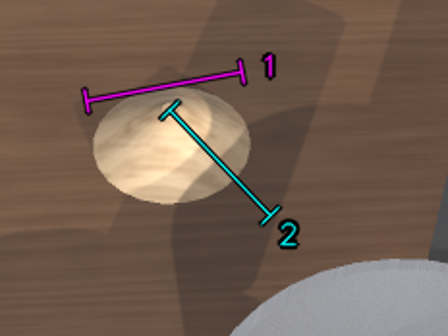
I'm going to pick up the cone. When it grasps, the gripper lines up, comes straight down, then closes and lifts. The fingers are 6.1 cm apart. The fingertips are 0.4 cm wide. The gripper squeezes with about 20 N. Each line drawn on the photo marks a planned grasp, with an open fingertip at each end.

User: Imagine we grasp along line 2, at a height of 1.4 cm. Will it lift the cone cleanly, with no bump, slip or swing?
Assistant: No.
